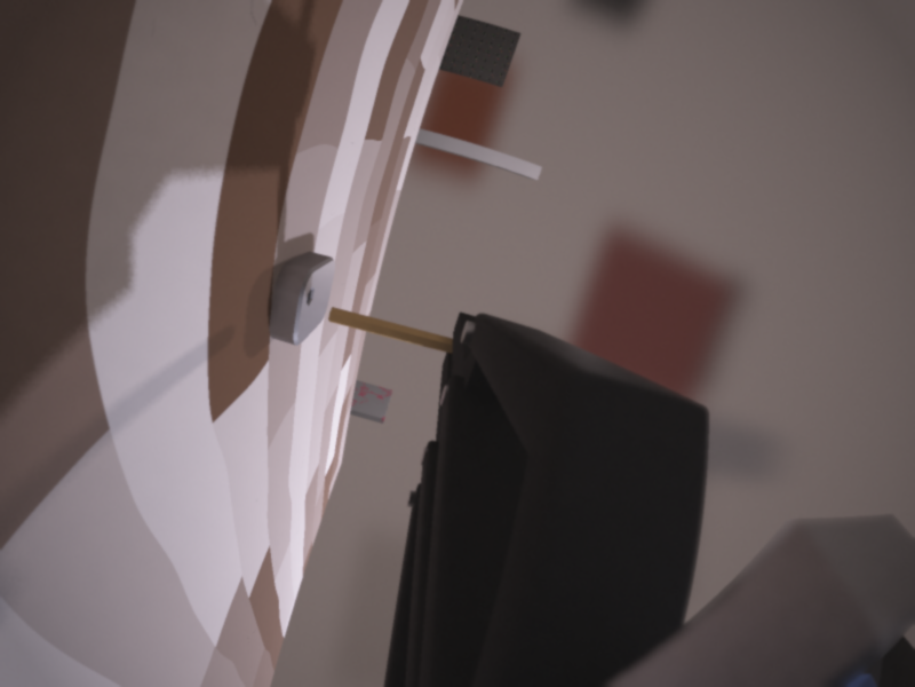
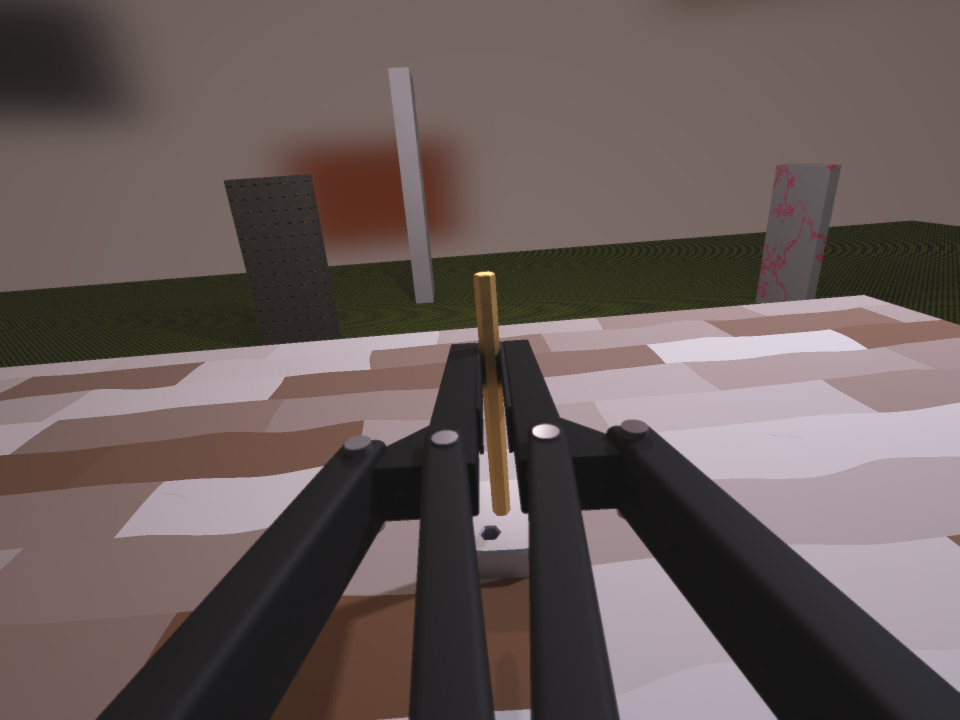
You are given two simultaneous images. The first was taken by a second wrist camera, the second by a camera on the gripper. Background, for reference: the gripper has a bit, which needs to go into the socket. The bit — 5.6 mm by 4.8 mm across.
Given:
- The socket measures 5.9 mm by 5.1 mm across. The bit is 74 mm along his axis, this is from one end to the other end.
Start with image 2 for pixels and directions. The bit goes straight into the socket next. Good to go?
No. Shift the bit 4.1 mm left. Then guide it straight in.
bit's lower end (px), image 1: (330, 314)
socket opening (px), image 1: (310, 296)
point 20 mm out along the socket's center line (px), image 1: (365, 312)
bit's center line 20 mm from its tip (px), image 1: (386, 329)
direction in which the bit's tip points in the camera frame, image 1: [-0.96, -0.25, -0.13]
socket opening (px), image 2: (489, 532)
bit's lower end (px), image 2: (501, 511)
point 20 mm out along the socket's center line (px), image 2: (486, 480)
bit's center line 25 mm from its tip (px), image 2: (496, 440)
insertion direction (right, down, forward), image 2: [0.07, 0.92, 0.38]
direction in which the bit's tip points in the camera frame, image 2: [0.08, 0.93, 0.36]
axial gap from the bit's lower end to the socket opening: 8.3 mm
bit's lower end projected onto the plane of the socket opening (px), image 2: (502, 532)
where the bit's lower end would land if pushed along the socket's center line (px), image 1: (308, 307)
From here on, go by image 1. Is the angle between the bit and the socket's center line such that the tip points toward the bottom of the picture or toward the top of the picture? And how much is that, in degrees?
1° down
